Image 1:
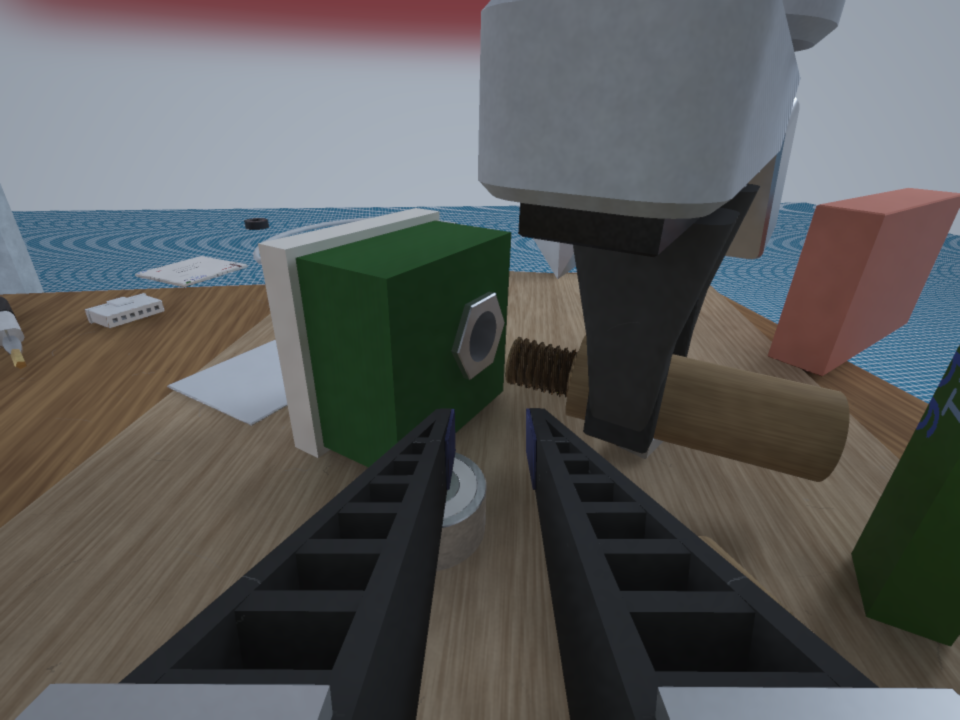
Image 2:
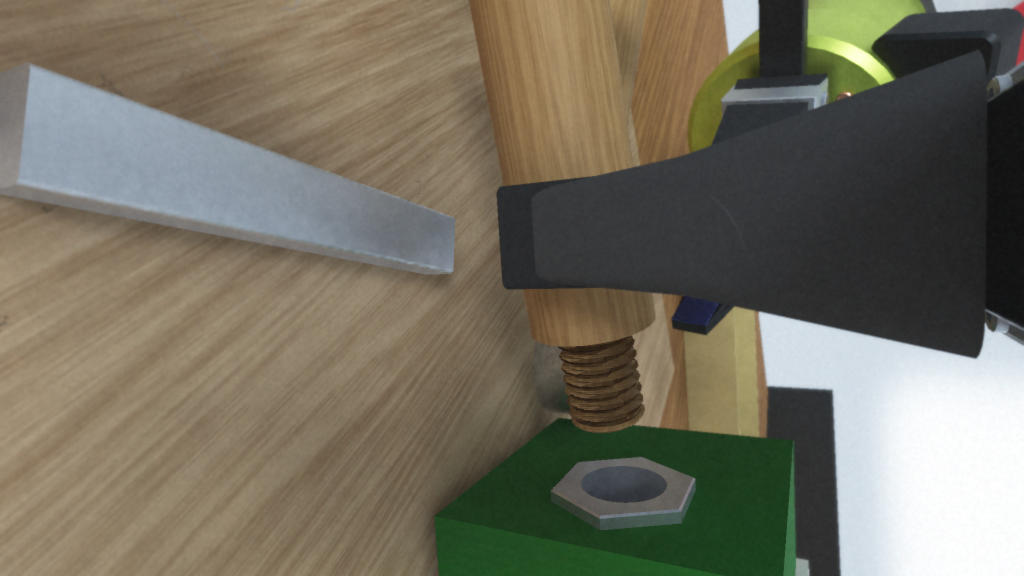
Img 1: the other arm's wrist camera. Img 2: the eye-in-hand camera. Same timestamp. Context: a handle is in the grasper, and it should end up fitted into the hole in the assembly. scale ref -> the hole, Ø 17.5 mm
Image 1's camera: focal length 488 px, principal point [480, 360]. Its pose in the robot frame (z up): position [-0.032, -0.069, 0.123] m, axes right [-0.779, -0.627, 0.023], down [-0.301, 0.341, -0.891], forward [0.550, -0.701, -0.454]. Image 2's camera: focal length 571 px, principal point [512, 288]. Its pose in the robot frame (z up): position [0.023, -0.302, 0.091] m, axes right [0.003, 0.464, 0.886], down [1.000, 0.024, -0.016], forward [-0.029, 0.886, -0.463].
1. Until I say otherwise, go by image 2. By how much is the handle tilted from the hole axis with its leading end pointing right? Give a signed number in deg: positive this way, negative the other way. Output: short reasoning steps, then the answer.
Leading end at [607, 415]
50 mm back along its center line: [568, 180]
If it were straight, that would be at [595, 177]
The difference has a component of 26.1 px left
At about 5.07 px/mm, that's 26.1 / 5.07 = 5.1 mm
Its rear end leans asin(5.1 / 50) = 6° that way, so its leading end points right
Answer: 6
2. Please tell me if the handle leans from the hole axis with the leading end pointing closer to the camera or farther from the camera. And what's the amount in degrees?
8 degrees farther
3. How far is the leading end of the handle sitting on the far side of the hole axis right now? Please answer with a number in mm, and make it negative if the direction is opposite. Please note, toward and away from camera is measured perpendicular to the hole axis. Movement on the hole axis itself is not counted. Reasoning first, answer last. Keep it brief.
Image 2: leading end at [607, 415], hole at [623, 483]
Image 1: leading end at [512, 359], hole at [483, 336]
Let g be the gap along the axis, d the offset away from image 2's camera, and s the offset to the right in image 2
s ≈ -2.5 mm
In image 2 it looks 13.4 mm out along the axis: 0.91 g + 0.41 d = 13.4
In image 1 it looks 11.0 mm out along the axis: 0.89 g - 0.32 d - 0.33 s = 11.0
Solving: g = 12.9 mm, d = 4.1 mm
Answer: 4.1
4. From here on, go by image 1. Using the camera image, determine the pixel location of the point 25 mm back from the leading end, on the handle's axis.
[590, 378]
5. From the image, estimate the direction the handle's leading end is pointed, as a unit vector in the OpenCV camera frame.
[-0.93, -0.23, 0.29]
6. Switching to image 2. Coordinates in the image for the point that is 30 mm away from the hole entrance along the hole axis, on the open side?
[616, 339]
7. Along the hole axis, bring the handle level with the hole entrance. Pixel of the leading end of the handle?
[610, 474]
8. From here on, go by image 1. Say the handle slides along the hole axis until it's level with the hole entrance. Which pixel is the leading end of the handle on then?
[478, 349]
